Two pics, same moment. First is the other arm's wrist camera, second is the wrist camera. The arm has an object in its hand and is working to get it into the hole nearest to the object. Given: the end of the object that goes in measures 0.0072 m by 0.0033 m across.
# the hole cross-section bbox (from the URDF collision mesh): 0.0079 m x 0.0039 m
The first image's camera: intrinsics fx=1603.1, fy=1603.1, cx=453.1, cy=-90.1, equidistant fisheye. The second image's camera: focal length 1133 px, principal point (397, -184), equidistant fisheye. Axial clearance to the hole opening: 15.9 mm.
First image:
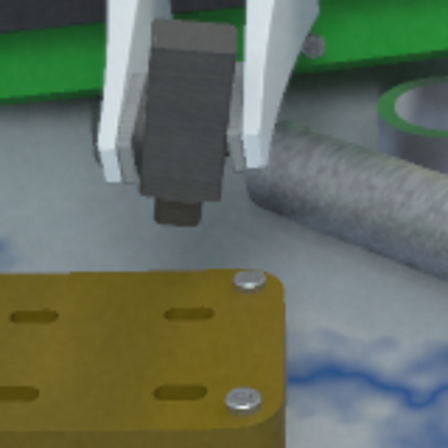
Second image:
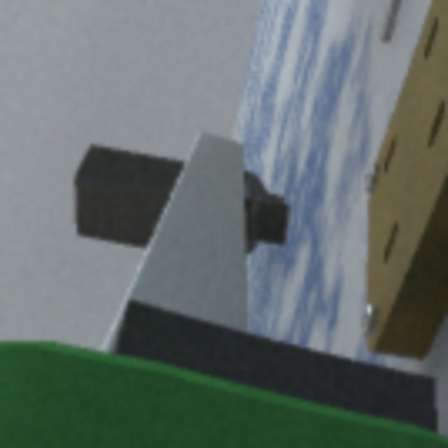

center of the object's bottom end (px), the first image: (176, 220)
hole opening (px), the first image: (189, 314)
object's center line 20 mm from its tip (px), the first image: (187, 105)
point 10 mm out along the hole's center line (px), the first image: (183, 258)
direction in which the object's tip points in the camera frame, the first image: [-0.16, 0.92, 0.36]
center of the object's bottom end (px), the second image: (287, 225)
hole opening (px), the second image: (390, 243)
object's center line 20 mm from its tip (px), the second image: (156, 203)
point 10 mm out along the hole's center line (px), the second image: (326, 231)
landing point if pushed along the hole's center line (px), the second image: (391, 246)
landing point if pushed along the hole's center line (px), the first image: (185, 310)

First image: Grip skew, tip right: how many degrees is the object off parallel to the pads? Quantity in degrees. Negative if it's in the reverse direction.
-14

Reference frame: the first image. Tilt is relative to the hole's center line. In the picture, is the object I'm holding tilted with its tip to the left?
Yes

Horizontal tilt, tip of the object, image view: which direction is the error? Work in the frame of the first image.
Left

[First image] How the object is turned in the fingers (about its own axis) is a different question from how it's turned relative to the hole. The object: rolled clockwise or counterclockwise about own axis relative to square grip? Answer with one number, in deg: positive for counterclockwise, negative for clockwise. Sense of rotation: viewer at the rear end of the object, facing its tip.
+3

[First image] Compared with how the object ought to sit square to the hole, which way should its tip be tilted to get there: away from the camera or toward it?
Toward it

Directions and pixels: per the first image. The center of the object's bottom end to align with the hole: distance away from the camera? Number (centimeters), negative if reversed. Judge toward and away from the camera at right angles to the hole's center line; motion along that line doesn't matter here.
-0.13

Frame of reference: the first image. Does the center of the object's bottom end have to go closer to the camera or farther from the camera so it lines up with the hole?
closer
